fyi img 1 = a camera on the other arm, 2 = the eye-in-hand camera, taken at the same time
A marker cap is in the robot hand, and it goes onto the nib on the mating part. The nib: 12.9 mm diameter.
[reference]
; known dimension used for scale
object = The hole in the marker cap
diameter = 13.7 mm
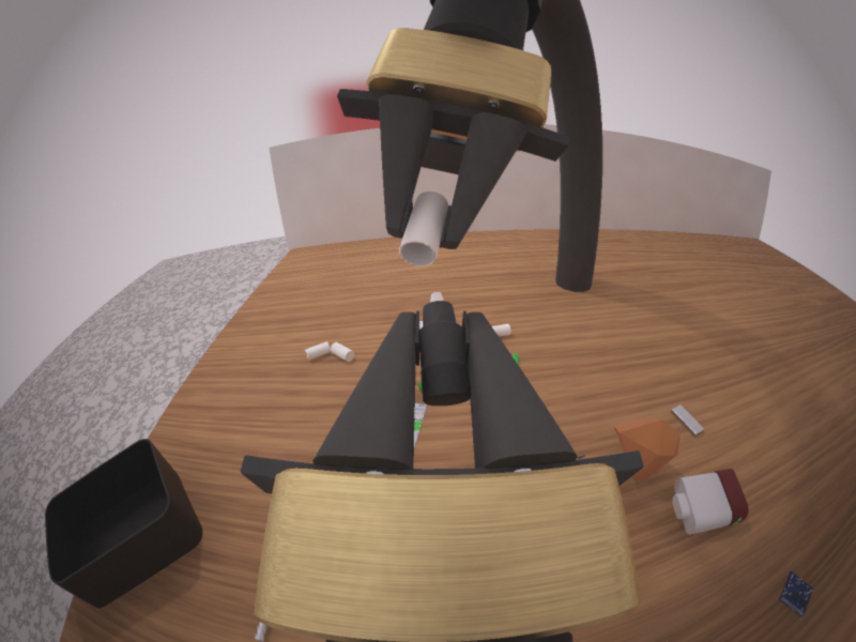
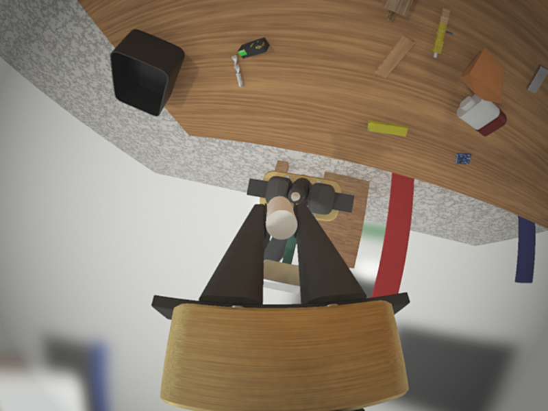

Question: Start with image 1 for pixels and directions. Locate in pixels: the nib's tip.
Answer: (436, 294)

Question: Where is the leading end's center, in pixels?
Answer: (417, 254)

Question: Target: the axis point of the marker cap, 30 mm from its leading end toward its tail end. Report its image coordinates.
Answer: (430, 208)

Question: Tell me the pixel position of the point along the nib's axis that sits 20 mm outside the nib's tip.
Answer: (431, 254)

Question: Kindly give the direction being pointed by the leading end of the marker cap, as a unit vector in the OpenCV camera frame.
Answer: [-0.19, 0.84, -0.51]

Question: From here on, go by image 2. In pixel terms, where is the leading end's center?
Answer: (279, 208)

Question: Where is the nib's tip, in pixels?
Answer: (294, 198)

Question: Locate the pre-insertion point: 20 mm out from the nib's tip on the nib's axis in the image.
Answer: (288, 206)

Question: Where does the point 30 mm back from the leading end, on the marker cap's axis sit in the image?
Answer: (281, 223)

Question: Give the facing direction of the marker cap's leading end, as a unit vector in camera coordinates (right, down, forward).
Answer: [-0.01, -0.24, 0.97]

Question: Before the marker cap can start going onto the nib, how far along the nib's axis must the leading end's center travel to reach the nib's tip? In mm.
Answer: 18 mm

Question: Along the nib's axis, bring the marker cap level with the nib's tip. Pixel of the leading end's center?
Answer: (285, 200)

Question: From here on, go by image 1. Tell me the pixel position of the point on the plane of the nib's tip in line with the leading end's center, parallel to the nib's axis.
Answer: (420, 291)

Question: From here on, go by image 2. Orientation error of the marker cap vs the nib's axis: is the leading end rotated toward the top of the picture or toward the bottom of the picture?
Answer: Down

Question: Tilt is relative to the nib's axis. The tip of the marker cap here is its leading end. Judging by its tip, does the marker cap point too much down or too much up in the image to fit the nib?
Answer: down
